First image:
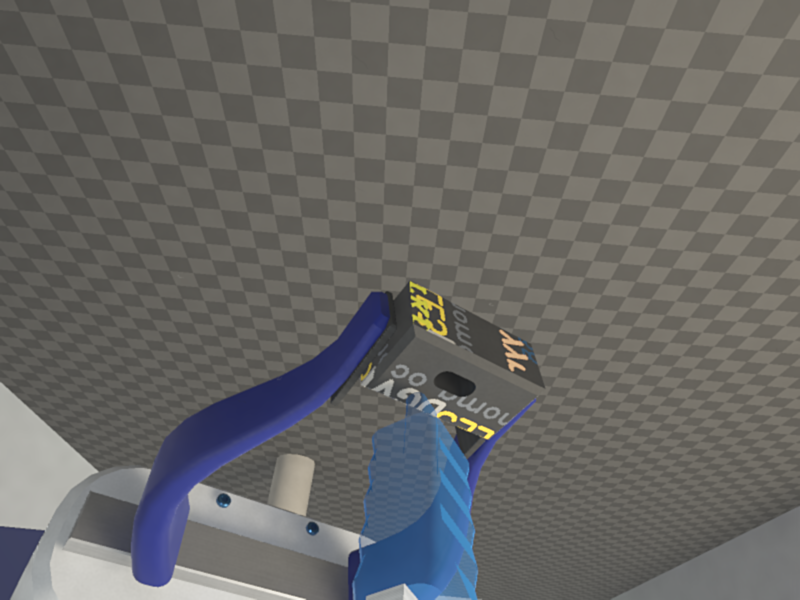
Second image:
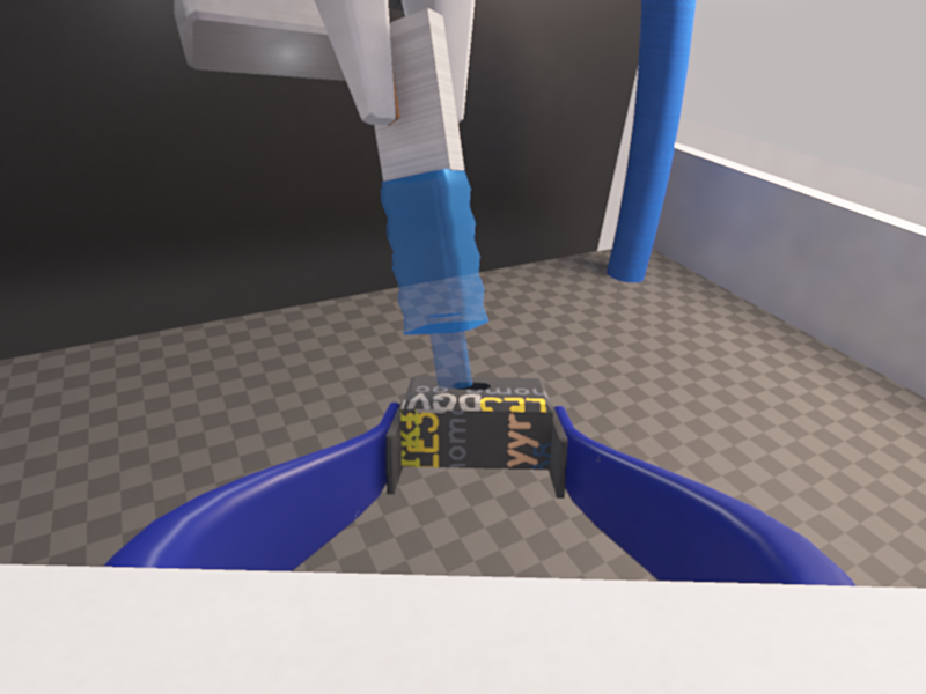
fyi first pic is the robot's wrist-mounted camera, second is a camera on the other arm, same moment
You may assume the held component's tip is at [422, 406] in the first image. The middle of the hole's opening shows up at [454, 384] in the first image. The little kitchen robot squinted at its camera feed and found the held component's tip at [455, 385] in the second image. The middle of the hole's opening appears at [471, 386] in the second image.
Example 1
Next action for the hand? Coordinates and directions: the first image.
Tilt the held component's tail end 3° right and 10° away from the camera, pivoting on its leading end. Turn it 26° counterclockwise, as seen from its tail end. Shift the held component 7.9 mm right and 3.0 mm toward the camera. Then guide it straight in.
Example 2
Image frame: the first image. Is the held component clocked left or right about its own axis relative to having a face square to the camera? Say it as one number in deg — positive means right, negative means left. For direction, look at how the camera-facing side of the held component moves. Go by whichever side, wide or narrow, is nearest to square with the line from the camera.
-30
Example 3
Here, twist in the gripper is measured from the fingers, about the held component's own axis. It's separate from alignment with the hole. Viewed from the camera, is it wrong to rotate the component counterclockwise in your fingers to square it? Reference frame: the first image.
Yes
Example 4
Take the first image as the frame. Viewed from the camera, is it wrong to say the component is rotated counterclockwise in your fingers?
No
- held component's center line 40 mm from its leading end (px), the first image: [418, 562]
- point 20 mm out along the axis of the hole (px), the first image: [466, 458]
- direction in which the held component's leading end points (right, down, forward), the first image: [0.05, -0.47, 0.88]
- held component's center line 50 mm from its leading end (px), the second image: [424, 180]
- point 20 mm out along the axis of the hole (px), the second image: [472, 312]
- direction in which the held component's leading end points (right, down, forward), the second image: [0.14, 0.97, 0.18]
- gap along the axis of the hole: 2.8 mm
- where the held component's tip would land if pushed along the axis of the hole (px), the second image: [455, 396]
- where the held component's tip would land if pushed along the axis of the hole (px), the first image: [421, 397]
